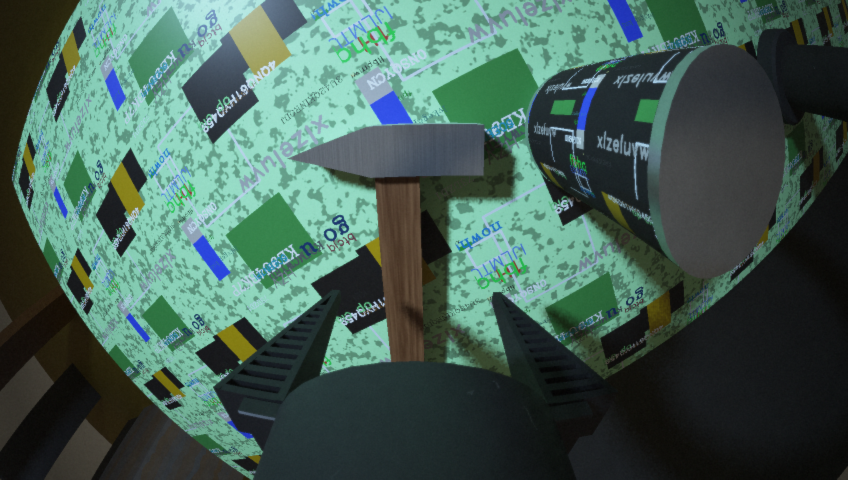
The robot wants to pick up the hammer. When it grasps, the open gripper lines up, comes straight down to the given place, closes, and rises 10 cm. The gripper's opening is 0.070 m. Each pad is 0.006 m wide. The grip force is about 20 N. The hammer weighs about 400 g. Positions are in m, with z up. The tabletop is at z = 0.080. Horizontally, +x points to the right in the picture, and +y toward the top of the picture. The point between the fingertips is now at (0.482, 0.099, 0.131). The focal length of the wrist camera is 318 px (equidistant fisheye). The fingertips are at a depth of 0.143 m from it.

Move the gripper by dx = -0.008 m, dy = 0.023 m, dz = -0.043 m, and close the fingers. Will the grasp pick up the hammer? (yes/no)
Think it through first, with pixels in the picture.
Open fingertips: (338, 217) and (464, 219)
Their height above the table: 0.008 m
Way in: clear.
The fingers overlap it by 0.011 m from their tips.
Width at the pads: 0.021 m
Once gripped, the pads press on it head-on.
Weight: about 400 g
Center of mass: (403, 174), 0.025 m horizontally from the middle of where it's gripped
The pads can hold that.
Answer: yes
